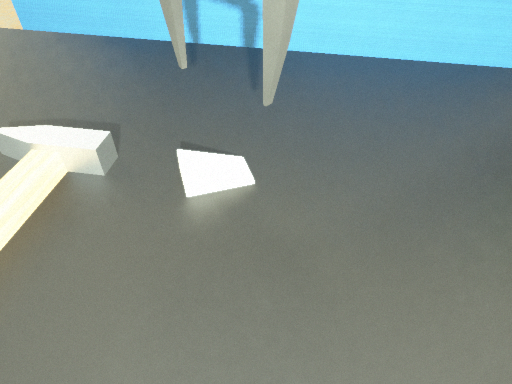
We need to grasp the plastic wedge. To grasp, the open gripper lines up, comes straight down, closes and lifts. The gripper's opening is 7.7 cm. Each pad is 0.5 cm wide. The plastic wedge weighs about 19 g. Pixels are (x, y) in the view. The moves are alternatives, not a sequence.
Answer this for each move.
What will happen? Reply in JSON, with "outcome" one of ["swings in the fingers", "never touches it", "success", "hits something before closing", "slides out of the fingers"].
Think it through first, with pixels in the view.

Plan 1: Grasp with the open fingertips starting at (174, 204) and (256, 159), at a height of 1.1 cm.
Way in: clear.
The fingers overlap it by 0.4 cm from their tips.
They meet a corner or a slope.
That's too steep for friction to hold.
Answer: {"outcome": "slides out of the fingers"}

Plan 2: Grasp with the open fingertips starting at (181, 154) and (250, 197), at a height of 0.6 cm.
Way in: clear.
The fingers overlap it by 1.2 cm from their tips.
Width at the pads: 3.8 cm
Once gripped, the pads press on it about 25° from head-on.
Weight: about 19 g
Center of mass: (207, 171), 0.2 cm horizontally from the middle of where it's gripped
The pads can hold that.
Answer: {"outcome": "success"}
